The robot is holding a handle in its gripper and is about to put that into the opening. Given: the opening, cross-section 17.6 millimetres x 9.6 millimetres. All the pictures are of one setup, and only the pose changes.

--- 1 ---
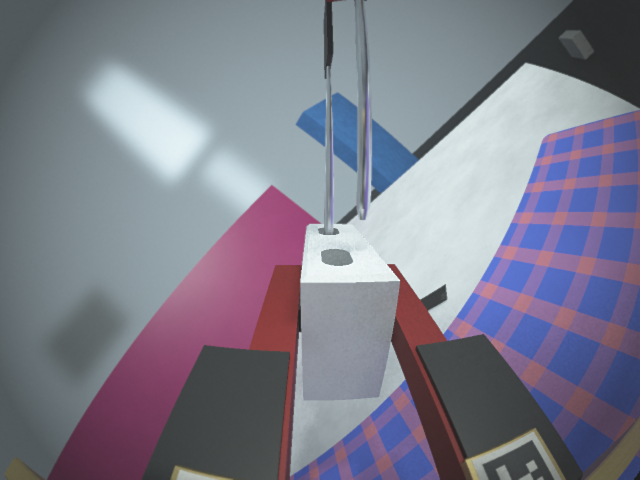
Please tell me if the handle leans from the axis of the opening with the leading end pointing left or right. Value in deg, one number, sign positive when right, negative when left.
0
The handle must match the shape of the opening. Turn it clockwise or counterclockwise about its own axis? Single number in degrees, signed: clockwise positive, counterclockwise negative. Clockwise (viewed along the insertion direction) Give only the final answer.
-18
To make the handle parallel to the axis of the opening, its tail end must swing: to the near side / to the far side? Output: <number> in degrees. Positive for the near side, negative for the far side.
-3
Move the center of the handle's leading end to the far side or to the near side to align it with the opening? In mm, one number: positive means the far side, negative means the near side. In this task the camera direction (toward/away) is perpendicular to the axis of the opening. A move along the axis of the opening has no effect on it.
-9
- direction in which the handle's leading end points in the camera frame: [0.00, 0.97, 0.26]

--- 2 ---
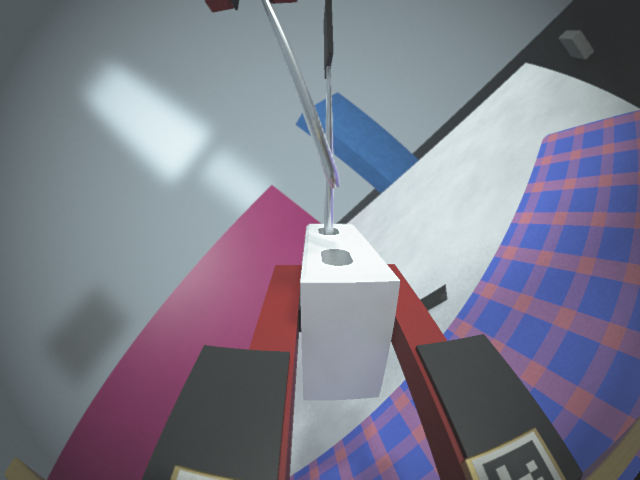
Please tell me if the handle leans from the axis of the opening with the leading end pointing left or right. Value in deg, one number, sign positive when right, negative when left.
19
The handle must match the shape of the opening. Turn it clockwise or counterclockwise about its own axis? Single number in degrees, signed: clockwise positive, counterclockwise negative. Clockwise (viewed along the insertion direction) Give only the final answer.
0
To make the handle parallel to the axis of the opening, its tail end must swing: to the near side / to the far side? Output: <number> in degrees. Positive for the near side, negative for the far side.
4
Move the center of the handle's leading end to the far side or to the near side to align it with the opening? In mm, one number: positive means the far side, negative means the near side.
-5
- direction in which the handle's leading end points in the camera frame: [0.32, 0.94, 0.11]

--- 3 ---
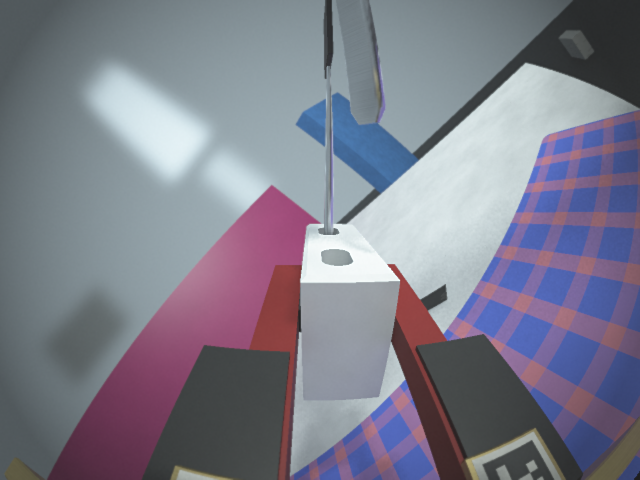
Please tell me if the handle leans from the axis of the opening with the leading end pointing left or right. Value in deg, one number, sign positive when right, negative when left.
5
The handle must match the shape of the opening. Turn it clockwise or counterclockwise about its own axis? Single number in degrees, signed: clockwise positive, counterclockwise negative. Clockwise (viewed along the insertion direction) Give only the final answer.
39
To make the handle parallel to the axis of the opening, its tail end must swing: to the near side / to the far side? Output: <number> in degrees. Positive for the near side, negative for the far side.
-6
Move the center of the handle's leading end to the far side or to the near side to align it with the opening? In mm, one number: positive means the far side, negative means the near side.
4
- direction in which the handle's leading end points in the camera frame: [0.10, 0.95, 0.31]

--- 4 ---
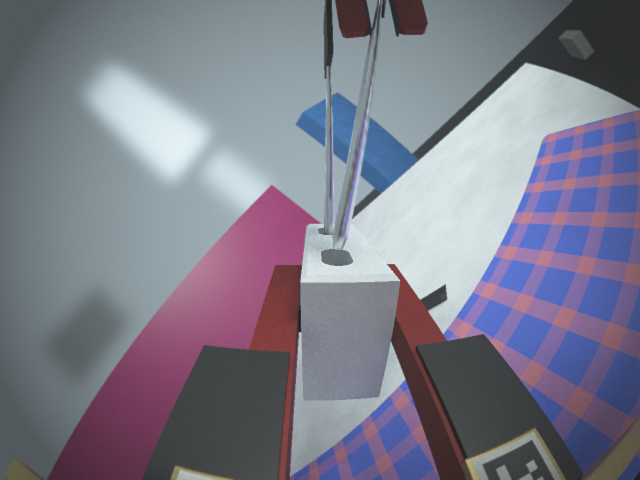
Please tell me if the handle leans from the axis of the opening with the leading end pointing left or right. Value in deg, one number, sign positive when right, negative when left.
-10
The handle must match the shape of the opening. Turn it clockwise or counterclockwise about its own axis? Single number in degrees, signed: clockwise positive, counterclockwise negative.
-15
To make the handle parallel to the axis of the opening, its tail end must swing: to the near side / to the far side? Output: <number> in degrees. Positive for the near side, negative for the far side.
12
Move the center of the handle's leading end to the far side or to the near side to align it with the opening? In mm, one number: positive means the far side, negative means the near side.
2
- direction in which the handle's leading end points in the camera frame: [-0.20, 0.98, 0.03]

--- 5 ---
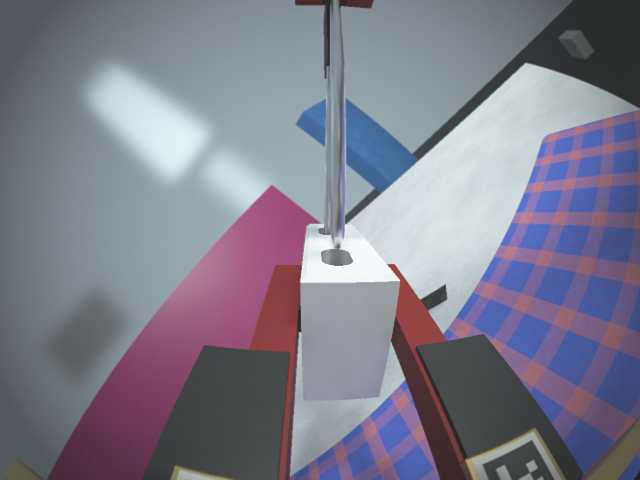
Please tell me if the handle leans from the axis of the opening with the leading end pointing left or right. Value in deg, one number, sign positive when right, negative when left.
0
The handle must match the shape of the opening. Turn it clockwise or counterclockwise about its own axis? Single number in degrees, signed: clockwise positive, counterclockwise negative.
0
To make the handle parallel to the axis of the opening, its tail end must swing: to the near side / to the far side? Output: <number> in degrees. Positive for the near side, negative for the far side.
0
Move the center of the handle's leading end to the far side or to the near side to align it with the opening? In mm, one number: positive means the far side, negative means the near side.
0
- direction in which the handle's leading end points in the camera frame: [0.00, 0.98, 0.22]
